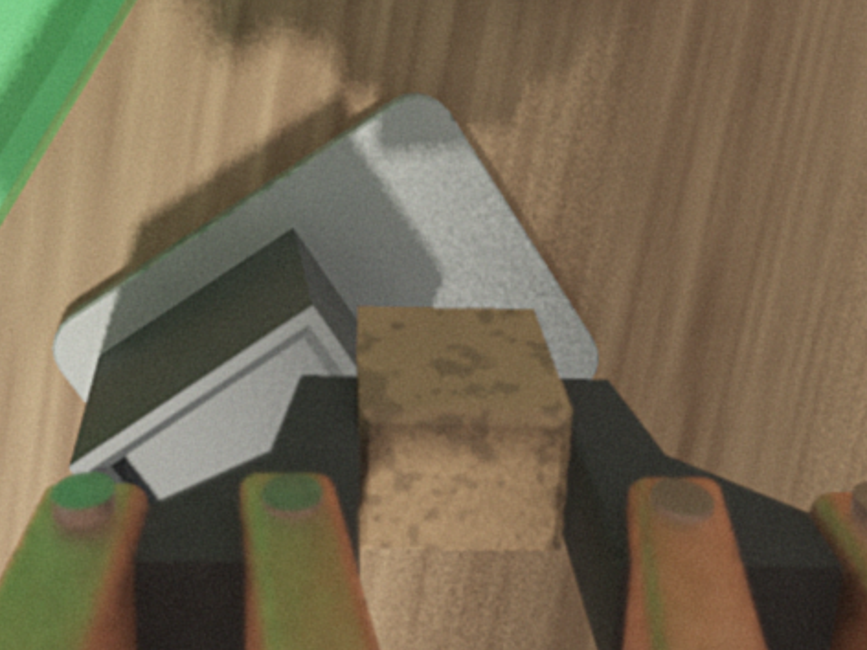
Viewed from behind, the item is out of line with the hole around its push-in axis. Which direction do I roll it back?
Counterclockwise
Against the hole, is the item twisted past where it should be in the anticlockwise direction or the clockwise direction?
clockwise
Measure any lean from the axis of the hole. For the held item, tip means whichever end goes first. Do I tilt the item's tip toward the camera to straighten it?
No.
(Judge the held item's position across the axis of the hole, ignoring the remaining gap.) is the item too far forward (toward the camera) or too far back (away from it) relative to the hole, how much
too far forward, 11.9 mm
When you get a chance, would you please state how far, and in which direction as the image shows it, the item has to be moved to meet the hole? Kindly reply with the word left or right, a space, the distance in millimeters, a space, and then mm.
left 22.5 mm
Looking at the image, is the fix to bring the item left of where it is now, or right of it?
The fix is to bring it left.
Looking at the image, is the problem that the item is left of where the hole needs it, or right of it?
It's right of it.
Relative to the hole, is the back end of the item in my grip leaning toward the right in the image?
No
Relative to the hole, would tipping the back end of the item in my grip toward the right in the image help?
Yes
